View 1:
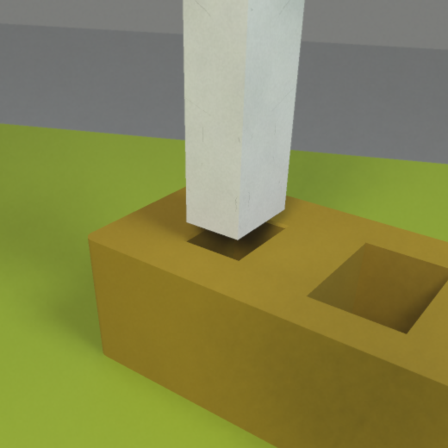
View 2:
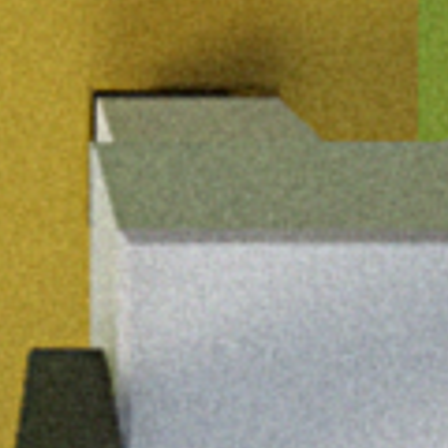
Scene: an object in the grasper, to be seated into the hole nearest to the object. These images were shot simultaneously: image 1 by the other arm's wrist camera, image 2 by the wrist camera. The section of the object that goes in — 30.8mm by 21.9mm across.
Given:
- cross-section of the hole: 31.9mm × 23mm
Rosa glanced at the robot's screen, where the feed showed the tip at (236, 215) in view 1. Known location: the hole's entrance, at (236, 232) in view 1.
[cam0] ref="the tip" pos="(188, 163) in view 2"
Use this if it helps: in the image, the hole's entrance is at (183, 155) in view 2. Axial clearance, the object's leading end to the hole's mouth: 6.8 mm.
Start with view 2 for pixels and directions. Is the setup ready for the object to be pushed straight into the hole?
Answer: Yes. It's lined up and straight, so slide it straight in.
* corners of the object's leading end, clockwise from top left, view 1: (186, 222), (235, 194), (284, 209), (237, 239)
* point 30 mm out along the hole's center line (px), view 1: (240, 152)
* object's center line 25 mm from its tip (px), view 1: (239, 146)
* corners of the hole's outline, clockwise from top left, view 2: (93, 89), (274, 89), (274, 221), (93, 221)
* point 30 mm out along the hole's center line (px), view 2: (208, 197)
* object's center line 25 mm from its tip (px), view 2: (208, 199)
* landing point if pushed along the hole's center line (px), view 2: (183, 154)
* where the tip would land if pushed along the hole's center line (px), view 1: (236, 232)
